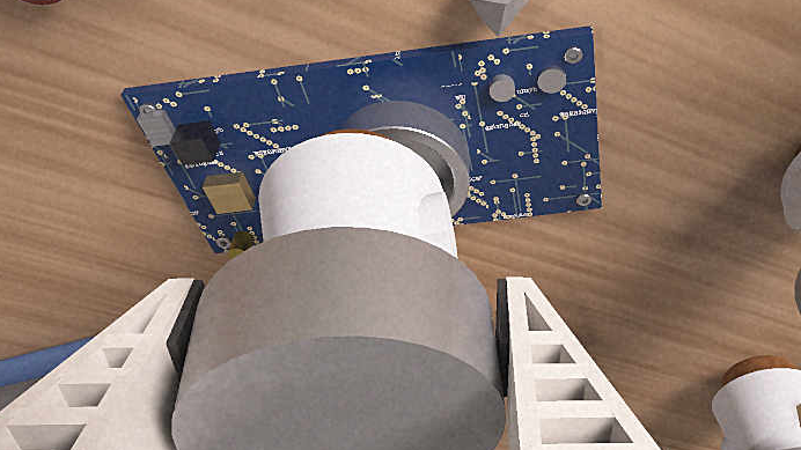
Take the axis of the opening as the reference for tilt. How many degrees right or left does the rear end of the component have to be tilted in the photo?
5.0° left.
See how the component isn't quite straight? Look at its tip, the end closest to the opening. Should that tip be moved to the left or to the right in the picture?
Right
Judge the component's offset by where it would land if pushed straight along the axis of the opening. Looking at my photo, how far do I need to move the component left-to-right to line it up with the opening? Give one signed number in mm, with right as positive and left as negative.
+11.7 mm
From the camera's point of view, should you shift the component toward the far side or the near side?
The far side
